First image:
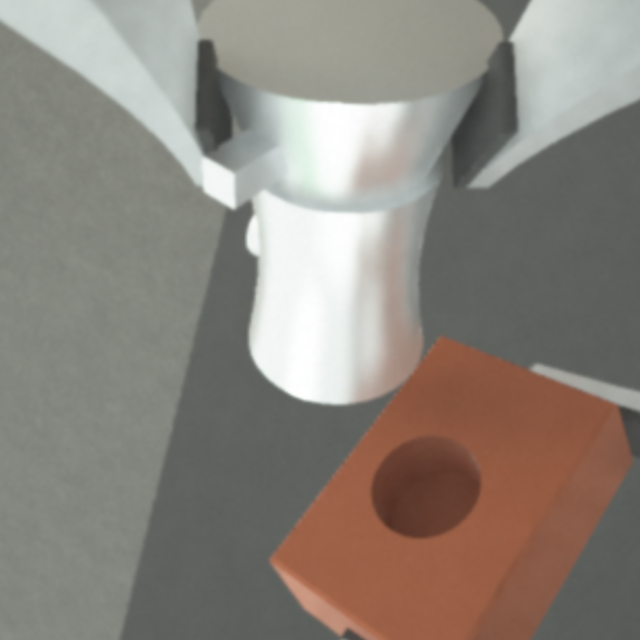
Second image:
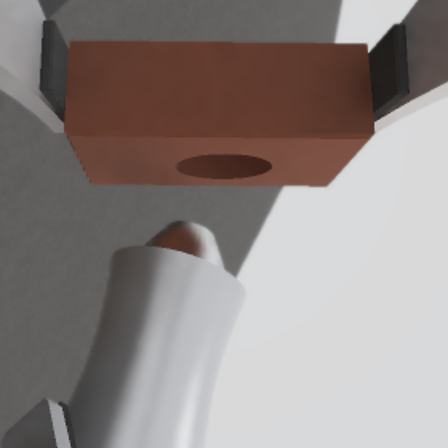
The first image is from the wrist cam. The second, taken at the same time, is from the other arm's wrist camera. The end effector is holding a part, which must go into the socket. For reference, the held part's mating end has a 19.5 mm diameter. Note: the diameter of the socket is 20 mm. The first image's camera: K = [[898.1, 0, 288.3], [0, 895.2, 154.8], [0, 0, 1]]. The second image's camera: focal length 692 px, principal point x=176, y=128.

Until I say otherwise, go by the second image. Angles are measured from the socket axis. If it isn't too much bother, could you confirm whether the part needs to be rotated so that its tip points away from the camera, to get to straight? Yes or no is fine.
No

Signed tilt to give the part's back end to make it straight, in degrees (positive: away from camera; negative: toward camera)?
+16°

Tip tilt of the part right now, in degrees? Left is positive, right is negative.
-14°

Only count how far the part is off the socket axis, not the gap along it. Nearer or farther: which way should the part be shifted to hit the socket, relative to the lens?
Nearer

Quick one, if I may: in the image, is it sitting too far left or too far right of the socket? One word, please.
left

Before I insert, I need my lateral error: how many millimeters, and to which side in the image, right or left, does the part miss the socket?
7.2 mm, left

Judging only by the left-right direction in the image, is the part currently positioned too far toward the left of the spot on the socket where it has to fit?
Yes
